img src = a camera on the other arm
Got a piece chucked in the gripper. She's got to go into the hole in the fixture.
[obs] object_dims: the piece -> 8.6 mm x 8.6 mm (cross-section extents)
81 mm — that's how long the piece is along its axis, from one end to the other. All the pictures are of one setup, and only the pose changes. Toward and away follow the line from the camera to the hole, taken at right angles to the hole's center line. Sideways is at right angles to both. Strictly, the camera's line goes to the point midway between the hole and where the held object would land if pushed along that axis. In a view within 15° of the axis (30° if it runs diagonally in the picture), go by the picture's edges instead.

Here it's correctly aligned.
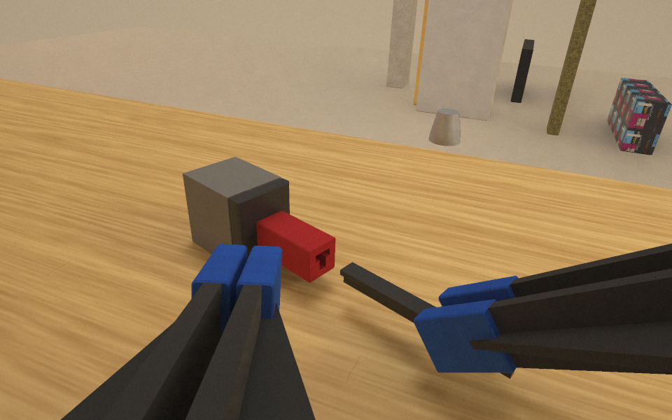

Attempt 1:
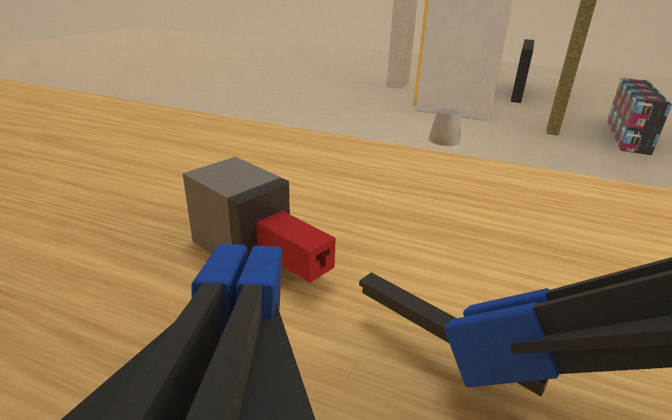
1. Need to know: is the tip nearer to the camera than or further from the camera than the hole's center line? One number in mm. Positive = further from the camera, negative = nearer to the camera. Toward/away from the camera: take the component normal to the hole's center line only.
0.2
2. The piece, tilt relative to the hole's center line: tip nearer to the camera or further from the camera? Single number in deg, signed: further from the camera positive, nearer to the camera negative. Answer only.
0
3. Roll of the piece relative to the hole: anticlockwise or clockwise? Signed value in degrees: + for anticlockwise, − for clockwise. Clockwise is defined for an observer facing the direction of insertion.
0

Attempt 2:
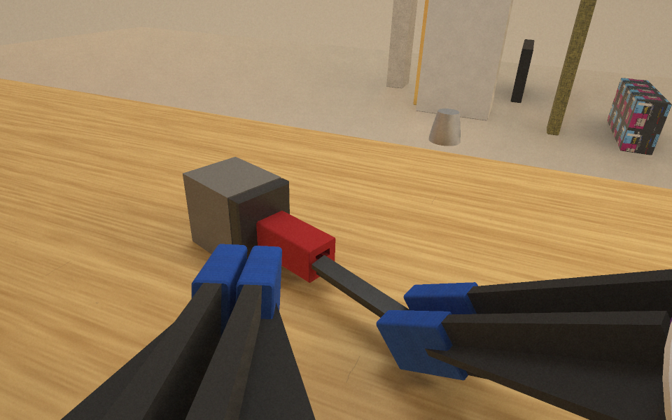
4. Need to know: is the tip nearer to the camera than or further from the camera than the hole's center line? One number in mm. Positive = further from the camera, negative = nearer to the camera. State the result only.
-3.5
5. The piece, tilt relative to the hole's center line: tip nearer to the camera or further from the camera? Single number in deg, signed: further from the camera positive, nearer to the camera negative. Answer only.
-3
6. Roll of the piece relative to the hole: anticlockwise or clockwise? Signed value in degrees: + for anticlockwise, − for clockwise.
8

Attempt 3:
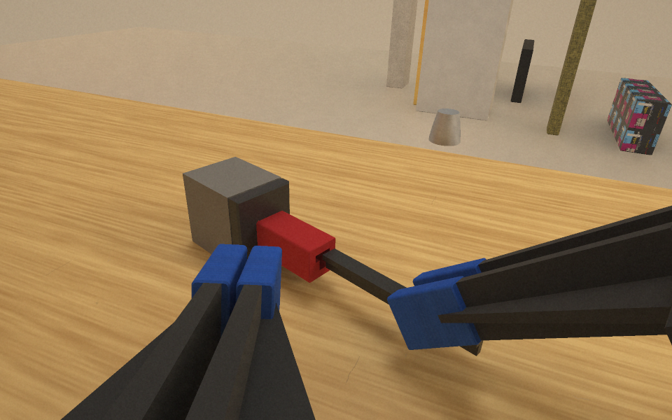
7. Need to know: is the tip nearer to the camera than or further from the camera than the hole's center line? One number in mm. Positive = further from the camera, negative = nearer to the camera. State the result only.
1.8
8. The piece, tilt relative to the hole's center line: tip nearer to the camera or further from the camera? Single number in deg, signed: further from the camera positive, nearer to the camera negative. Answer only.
1
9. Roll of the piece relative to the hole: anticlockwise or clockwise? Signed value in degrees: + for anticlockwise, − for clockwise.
-2
